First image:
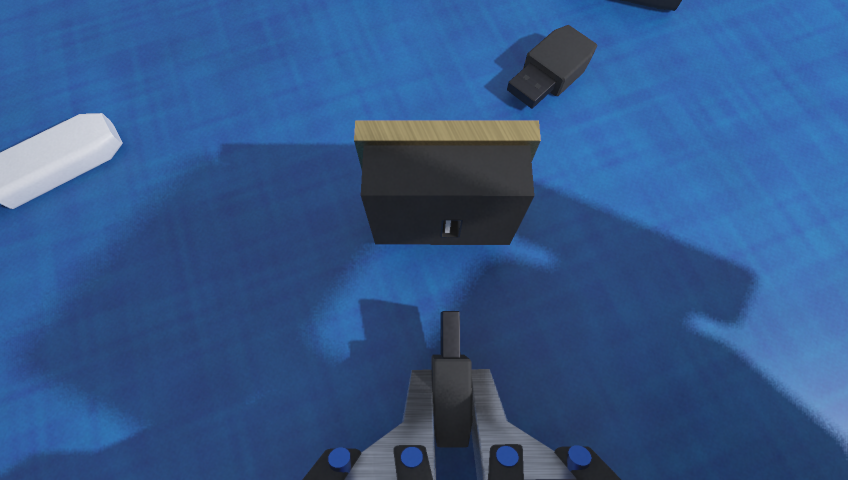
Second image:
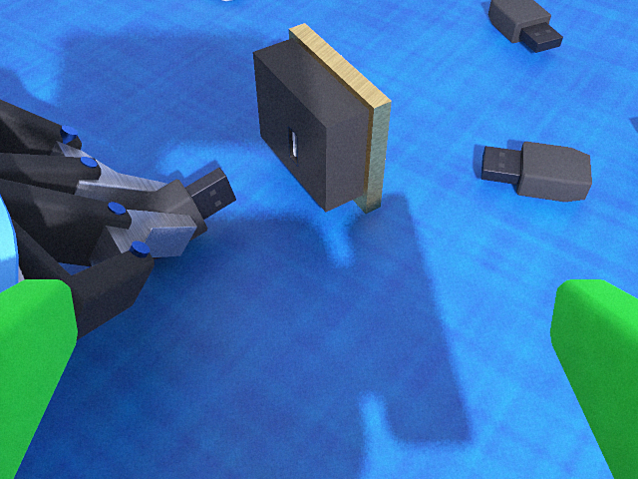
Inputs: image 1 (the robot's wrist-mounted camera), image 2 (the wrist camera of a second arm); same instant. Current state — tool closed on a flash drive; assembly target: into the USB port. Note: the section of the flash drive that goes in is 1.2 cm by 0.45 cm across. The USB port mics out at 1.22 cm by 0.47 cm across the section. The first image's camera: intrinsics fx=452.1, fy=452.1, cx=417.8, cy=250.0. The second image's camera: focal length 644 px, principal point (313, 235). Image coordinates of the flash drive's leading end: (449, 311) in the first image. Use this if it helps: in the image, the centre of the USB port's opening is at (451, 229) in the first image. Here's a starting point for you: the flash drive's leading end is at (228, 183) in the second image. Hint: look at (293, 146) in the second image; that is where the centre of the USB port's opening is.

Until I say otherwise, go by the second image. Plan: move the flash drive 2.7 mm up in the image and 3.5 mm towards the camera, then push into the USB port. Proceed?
Not yet. Tilt the flash drive's back end 8° up in the image and 8° towards the camera, pivoting on its tip. Then make that move, and push it straight in.

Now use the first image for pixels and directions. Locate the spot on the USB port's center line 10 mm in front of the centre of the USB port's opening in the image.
(451, 263)

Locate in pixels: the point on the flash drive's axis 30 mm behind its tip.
(450, 427)

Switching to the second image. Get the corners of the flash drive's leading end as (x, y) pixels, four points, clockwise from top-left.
(219, 166), (226, 175), (237, 200), (230, 191)

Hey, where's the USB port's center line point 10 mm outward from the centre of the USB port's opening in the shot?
(264, 158)

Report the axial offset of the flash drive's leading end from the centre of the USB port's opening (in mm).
22.4 mm

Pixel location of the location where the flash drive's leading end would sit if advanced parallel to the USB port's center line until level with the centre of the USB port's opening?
(292, 156)

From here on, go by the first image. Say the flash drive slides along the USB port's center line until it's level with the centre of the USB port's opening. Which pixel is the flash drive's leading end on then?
(448, 234)

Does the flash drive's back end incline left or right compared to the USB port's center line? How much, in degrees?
0°
